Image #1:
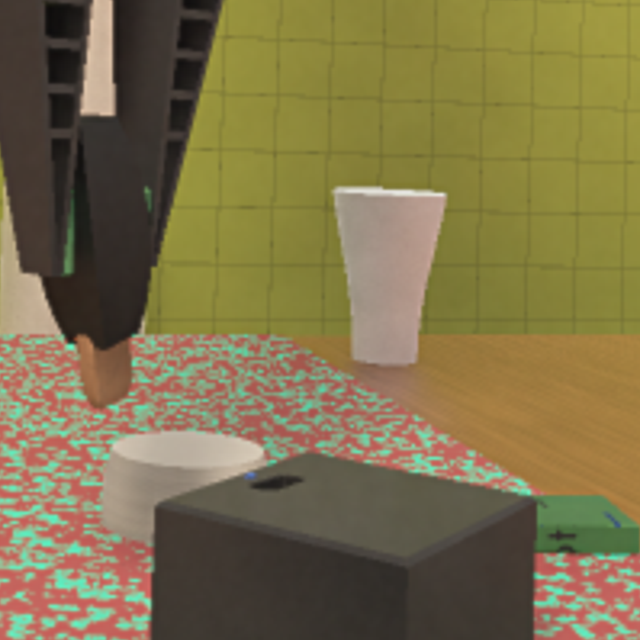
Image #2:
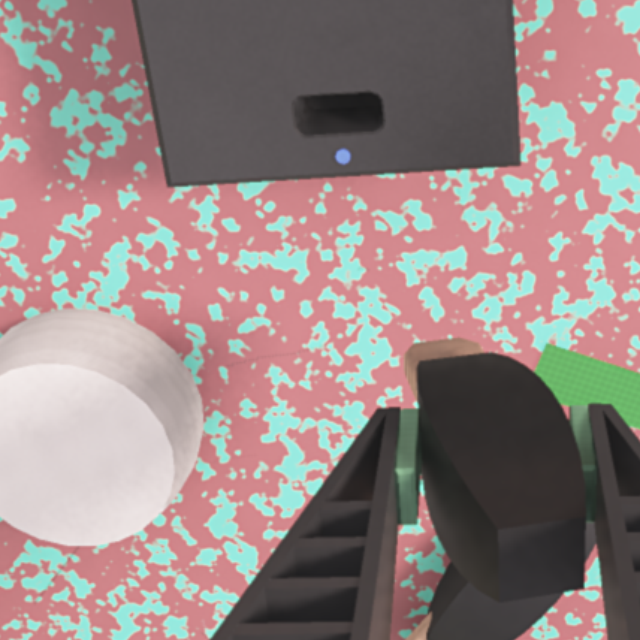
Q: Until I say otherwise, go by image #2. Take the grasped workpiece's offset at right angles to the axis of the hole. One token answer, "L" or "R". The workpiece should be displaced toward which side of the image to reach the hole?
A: L
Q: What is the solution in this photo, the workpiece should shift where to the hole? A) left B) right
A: A
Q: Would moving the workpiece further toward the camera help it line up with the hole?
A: Yes
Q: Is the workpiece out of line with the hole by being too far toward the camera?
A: No
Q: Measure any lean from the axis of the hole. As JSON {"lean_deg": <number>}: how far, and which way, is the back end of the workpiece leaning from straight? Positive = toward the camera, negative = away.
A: {"lean_deg": 4}
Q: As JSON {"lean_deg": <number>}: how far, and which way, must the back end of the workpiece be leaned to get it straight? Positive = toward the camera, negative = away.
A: {"lean_deg": -4}
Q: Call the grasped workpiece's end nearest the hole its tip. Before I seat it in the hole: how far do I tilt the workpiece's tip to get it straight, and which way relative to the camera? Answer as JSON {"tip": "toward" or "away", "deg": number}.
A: {"tip": "toward", "deg": 4}
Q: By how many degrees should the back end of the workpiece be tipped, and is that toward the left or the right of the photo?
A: 13°, toward the left.
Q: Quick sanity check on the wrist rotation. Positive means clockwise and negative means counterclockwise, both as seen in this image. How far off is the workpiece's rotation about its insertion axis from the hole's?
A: 2°
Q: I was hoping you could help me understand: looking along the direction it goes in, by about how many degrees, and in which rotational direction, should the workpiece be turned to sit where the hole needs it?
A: 2° counterclockwise
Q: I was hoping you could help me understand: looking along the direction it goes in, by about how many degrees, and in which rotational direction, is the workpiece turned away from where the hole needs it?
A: 2° clockwise
